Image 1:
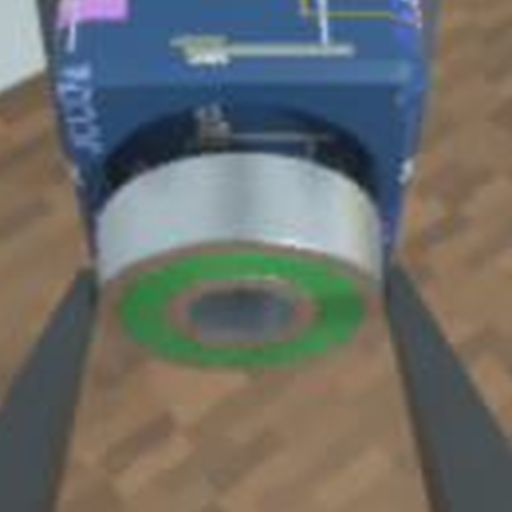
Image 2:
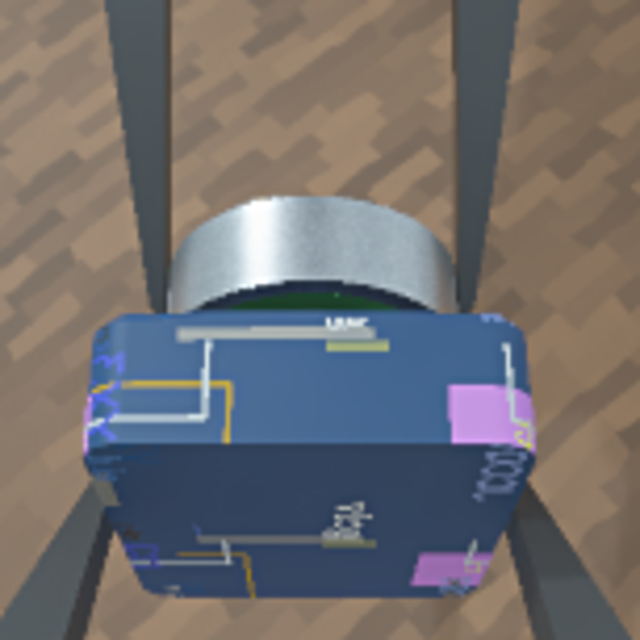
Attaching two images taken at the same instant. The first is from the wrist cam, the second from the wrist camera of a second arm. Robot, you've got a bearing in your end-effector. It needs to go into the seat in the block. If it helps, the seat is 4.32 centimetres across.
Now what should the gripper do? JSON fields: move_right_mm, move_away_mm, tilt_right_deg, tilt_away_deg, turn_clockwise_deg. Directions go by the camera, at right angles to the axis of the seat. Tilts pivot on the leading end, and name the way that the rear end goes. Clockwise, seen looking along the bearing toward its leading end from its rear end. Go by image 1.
{"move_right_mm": 0.0, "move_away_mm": 0.0, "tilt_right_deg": 0, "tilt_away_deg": 0, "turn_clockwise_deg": 0}
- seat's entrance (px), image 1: (238, 191)
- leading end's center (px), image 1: (239, 234)
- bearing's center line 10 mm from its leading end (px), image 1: (240, 292)
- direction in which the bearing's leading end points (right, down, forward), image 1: [0.01, -0.88, 0.48]
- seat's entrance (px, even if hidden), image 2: (312, 408)
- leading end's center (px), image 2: (312, 358)
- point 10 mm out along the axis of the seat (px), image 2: (312, 346)
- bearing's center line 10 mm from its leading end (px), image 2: (312, 299)
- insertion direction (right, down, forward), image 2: [0.00, 0.92, -0.38]
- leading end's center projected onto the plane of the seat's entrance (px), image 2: (312, 408)
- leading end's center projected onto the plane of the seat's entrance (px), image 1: (238, 191)
